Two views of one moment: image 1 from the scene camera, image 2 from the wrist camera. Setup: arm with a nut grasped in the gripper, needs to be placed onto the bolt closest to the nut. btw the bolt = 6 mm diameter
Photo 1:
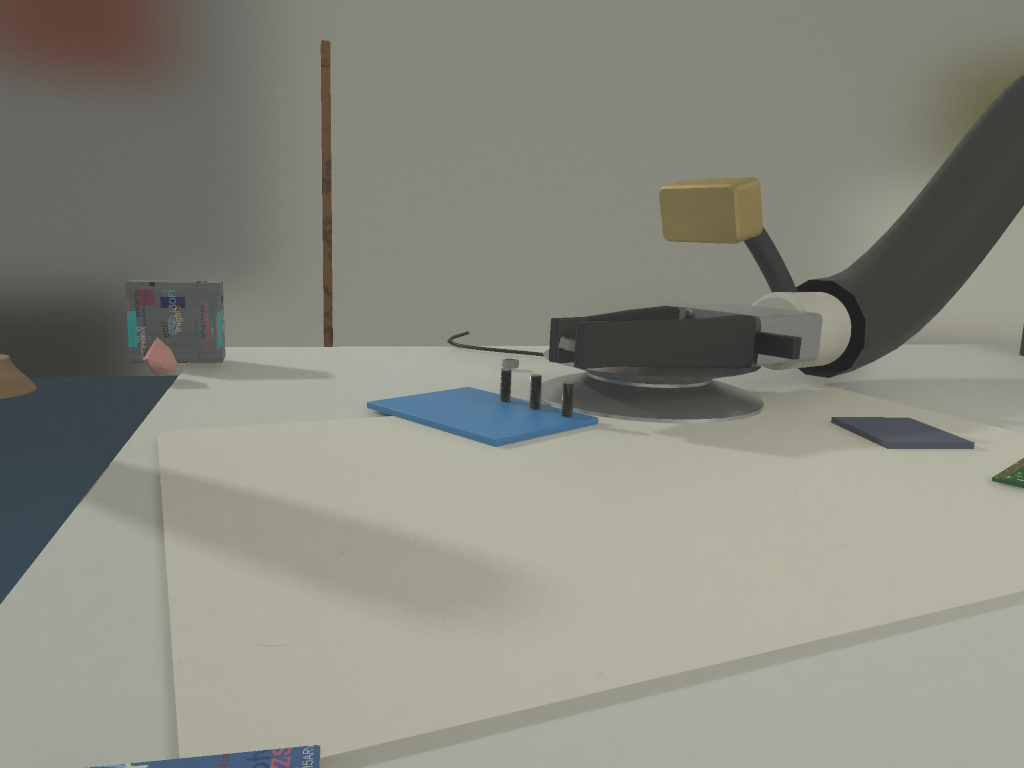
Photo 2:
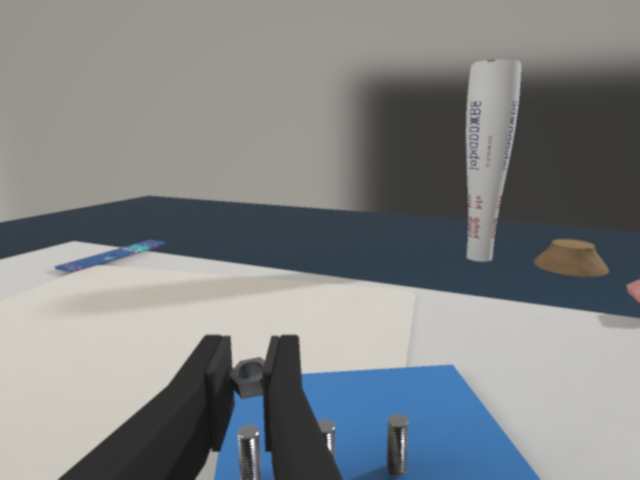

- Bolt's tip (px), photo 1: (568, 381)
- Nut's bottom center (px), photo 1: (569, 349)
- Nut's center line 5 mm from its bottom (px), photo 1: (571, 339)
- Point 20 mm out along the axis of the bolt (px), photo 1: (570, 339)
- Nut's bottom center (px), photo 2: (253, 385)
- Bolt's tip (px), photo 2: (248, 430)
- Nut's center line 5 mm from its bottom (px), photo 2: (249, 370)
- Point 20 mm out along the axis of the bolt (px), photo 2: (245, 365)
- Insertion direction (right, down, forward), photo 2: [0.00, 0.97, 0.24]
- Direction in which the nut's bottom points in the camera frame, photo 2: [0.14, 0.91, 0.38]
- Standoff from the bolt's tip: 15.0 mm
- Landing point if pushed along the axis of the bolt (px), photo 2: (255, 434)
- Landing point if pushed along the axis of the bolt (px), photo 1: (567, 380)
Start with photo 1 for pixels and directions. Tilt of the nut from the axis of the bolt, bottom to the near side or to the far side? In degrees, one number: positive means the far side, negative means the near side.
0
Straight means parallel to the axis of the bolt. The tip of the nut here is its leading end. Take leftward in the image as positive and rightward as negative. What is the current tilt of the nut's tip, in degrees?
12°
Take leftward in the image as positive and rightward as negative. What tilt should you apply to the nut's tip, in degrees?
-12°
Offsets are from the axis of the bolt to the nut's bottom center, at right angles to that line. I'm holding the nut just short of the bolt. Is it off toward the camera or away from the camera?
It's off away from the camera.
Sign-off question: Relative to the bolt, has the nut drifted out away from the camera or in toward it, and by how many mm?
Out away from the camera, 2.7 mm
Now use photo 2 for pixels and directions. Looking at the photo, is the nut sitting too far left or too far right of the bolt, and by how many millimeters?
Too far right, 2.0 mm
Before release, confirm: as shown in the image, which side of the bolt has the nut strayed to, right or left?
Right
